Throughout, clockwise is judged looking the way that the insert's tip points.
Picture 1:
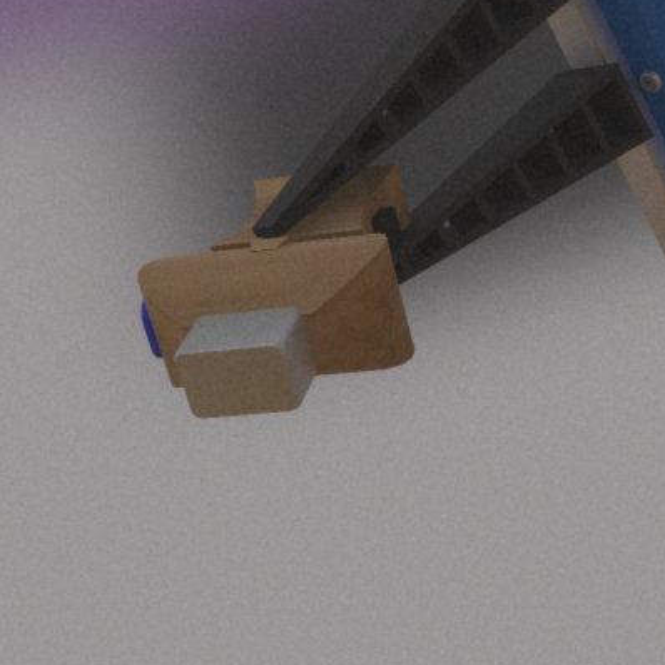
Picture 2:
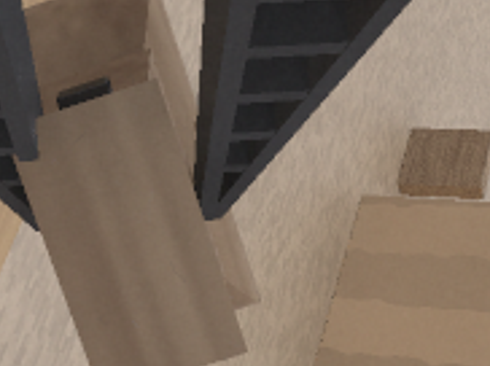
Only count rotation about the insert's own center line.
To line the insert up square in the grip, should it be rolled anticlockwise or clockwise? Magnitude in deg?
15° clockwise
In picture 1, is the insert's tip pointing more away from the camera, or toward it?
toward
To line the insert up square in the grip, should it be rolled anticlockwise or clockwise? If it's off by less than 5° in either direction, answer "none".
clockwise
